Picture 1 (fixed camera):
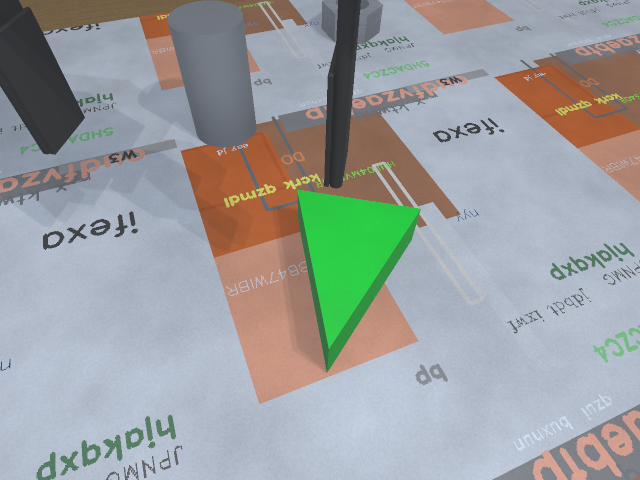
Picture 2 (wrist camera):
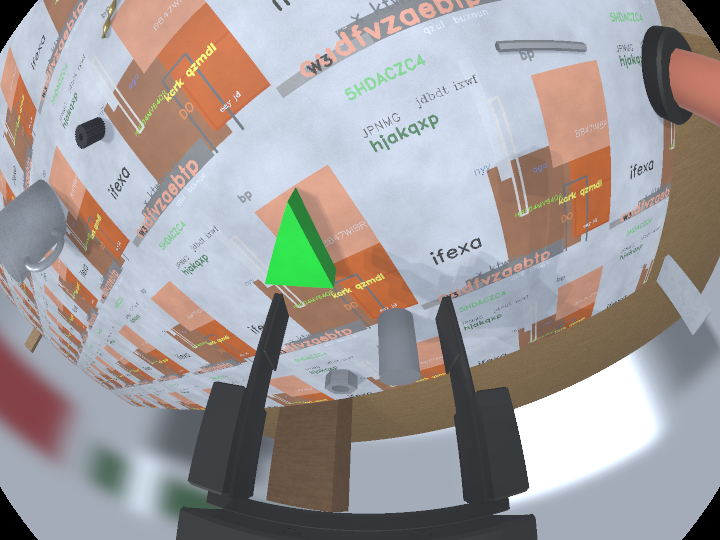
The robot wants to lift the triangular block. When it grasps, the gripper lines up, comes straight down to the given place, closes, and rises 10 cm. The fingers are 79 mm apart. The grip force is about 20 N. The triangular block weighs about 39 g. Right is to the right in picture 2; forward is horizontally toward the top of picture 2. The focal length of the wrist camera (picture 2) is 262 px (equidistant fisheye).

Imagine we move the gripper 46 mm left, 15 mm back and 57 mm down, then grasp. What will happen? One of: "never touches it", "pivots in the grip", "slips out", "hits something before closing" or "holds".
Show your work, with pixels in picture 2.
Open fingertips: [248, 258] and [353, 259]
Their height above the table: 18 mm
Way in: clear.
The fingers overlap it by 4 mm from their tips.
Width at the pads: 43 mm
Once gripped, the pads press on it about 20° from head-on.
Weight: about 39 g
Center of mass: [297, 252], 1 mm horizontally from the middle of where it's gripped
The pads can hold that.
Answer: holds

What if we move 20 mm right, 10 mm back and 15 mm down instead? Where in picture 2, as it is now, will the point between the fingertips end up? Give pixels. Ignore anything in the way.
[397, 299]

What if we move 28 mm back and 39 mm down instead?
[362, 291]

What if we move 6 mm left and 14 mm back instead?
[351, 324]

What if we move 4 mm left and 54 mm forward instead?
[351, 211]
